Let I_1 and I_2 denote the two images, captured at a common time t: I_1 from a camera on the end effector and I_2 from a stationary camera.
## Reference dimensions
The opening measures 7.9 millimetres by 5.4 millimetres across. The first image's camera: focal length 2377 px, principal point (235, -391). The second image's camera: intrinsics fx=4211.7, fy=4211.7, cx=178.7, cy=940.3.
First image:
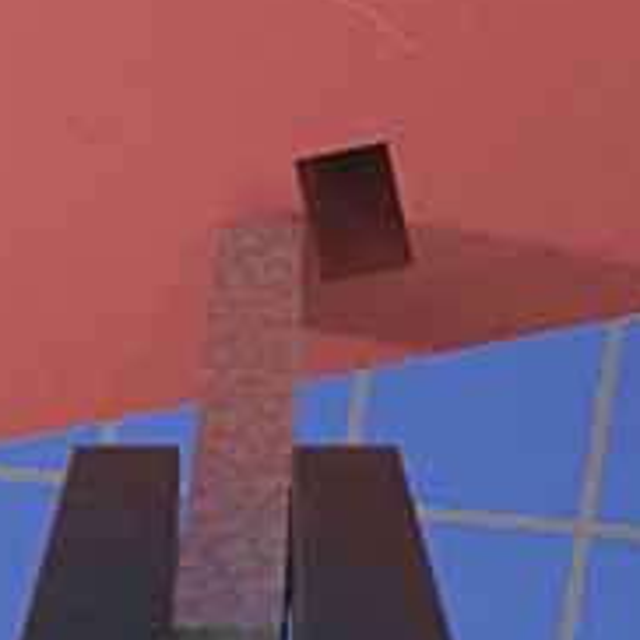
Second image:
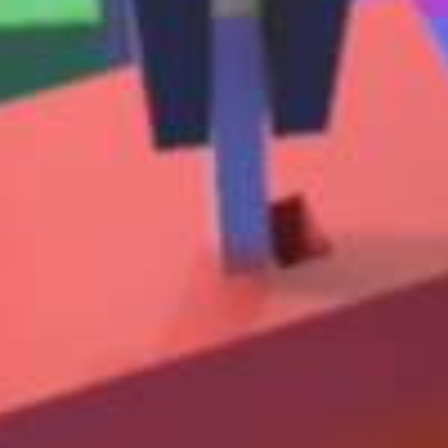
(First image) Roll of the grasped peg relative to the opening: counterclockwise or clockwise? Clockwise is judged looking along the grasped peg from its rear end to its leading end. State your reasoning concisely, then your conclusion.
Across its leading end, its midline runs from (221, 277) to (302, 280)
Matched to the opening, that would run from (222, 285) to (301, 271)
So it's rolled about 13° clockwise
Answer: clockwise

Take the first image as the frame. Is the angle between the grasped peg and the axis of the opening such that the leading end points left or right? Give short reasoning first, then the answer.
Leading end at (262, 278)
30 mm back along its center line: (232, 632)
If it were straight, that would be at (269, 624)
The difference has a component of 37.3 px left
At about 22.8 px/mm, that's 37.3 / 22.8 = 1.6 mm
Its rear end leans asin(1.6 / 30) = 3° that way, so its leading end points right
Answer: right

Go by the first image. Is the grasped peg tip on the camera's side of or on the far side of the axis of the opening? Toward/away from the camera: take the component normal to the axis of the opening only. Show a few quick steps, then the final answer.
The first image: leading end at (262, 278), opening at (354, 213)
The second image: leading end at (239, 242), opening at (291, 231)
Let g be the gap along the axis, d the offset away from the first image's camera, and s the offset to the right in the first image
s ≈ -5.5 mm
In the first image it looks 3.1 mm out along the axis: 0.47 g + 0.88 d + 0.04 s = 3.1
In the second image it looks -1.2 mm out along the axis: 0.65 g - 0.74 d + 0.2 s = -1.2
Solving: g = 2.6 mm, d = 2.4 mm
Answer: far side

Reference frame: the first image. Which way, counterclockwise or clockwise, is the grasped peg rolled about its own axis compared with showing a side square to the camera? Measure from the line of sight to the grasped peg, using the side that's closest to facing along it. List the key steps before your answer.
Across its leading end, its midline runs from (221, 277) to (302, 280)
Square to the camera, that would run from (221, 275) to (302, 282)
So it's rolled about 4° counterclockwise
Answer: counterclockwise

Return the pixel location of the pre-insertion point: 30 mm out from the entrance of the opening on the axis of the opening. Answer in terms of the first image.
(387, 535)

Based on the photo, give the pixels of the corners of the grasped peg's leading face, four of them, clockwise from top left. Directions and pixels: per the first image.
(221, 220), (303, 222), (302, 337), (221, 334)

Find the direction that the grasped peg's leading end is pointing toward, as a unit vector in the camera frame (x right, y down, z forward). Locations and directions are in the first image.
[0.05, -0.24, 0.97]

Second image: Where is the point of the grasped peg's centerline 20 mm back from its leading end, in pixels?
(231, 96)

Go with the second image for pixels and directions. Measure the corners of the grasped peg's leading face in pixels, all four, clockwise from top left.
(208, 216), (258, 208), (271, 269), (221, 277)

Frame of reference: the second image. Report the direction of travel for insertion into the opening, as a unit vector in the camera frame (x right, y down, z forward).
[0.00, 0.51, 0.86]

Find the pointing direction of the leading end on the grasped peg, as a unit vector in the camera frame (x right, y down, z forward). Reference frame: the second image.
[0.05, 0.49, 0.87]

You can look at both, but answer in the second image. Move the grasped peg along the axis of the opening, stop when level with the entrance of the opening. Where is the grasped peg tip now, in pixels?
(239, 260)

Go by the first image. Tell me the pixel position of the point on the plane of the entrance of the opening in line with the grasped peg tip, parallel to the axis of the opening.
(261, 256)
